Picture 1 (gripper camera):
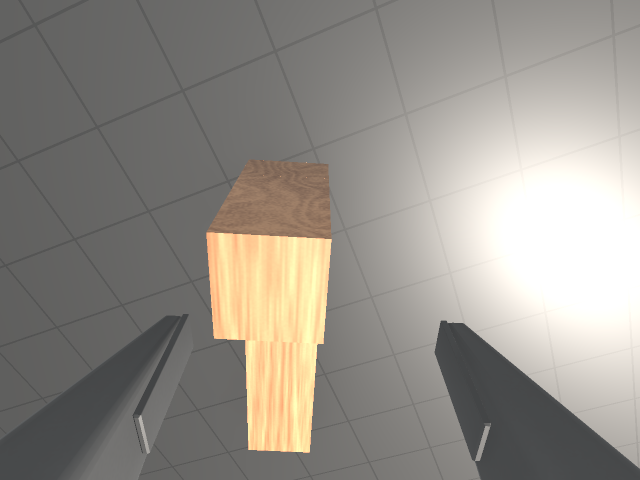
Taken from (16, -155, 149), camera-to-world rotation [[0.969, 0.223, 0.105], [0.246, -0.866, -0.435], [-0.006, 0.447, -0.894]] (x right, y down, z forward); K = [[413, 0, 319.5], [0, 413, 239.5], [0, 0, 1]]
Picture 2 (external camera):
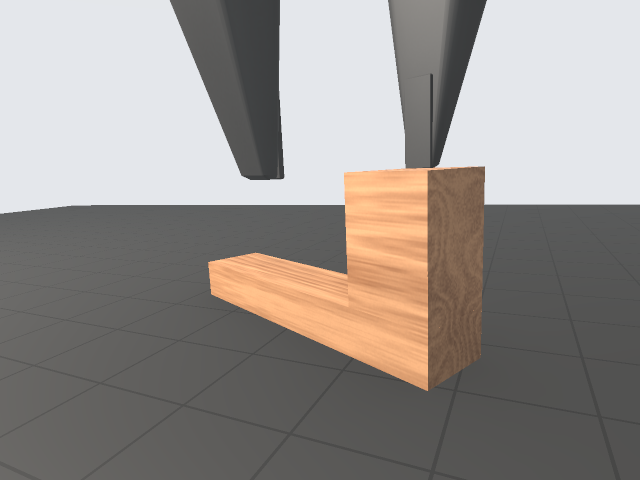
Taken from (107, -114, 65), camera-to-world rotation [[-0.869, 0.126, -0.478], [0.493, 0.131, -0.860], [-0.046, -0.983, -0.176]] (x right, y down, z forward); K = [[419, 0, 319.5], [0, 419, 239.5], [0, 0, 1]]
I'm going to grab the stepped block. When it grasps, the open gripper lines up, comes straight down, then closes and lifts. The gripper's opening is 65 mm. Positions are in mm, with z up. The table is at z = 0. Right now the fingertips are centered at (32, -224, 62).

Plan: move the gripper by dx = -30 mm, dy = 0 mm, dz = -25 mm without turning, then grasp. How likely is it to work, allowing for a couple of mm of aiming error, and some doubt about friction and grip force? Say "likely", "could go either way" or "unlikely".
could go either way

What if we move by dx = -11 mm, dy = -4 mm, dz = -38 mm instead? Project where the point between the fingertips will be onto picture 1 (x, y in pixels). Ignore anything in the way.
(283, 265)

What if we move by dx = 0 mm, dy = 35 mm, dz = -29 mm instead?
(345, 176)
